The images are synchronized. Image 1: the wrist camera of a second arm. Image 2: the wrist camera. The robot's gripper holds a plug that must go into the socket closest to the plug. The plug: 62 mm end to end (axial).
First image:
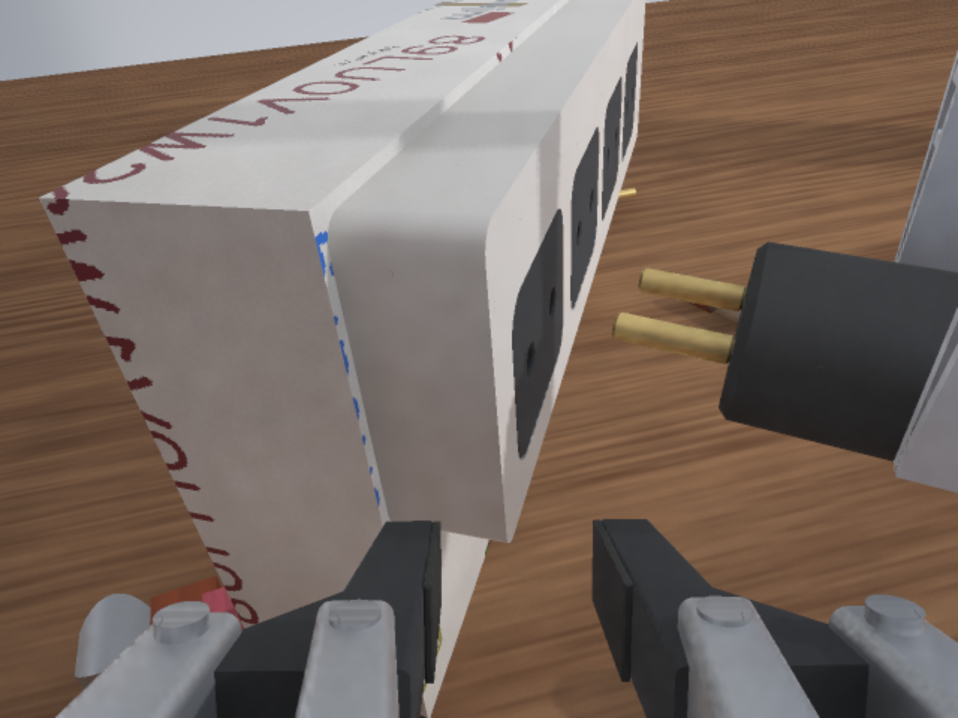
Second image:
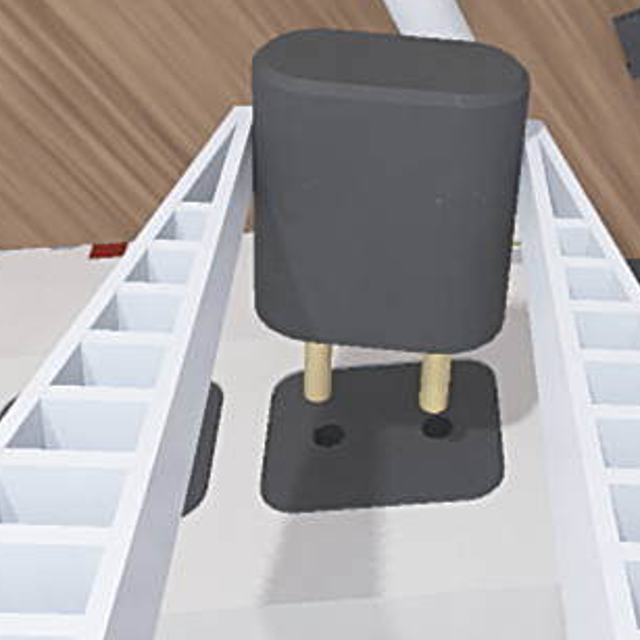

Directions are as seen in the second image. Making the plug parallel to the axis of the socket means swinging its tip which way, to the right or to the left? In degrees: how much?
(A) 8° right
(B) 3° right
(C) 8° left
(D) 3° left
A
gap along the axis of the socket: 14.9 mm
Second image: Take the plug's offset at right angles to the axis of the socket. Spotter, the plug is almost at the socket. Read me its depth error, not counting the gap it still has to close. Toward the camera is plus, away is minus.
+7.4 mm
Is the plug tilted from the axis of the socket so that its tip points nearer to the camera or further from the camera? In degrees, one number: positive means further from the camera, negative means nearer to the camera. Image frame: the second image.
-3
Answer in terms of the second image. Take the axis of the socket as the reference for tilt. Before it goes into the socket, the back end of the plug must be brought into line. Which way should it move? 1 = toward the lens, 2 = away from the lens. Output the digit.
1
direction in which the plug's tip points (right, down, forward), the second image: [-0.07, 0.89, 0.45]
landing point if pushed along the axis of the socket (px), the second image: (383, 462)
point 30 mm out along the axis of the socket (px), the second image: (366, 299)
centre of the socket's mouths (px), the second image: (383, 429)
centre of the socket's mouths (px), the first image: (542, 329)
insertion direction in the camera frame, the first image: [-0.96, -0.10, 0.27]
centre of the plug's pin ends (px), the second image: (375, 399)
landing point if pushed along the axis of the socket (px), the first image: (541, 294)
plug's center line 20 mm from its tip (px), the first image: (754, 326)
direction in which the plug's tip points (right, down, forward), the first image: [-0.91, -0.23, 0.33]
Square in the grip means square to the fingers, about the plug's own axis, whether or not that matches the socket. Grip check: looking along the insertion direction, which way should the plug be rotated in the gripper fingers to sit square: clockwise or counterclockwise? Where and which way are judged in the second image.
Counterclockwise
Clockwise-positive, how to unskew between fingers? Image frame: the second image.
-5°
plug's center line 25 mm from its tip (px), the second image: (381, 275)
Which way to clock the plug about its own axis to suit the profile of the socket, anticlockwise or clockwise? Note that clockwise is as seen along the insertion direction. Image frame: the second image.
anticlockwise
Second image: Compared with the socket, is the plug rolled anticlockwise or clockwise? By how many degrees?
6° clockwise
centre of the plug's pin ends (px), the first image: (628, 301)
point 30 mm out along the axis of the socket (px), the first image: (718, 345)
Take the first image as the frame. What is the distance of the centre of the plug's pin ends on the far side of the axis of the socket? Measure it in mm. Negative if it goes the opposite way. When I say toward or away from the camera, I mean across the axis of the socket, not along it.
-4.1
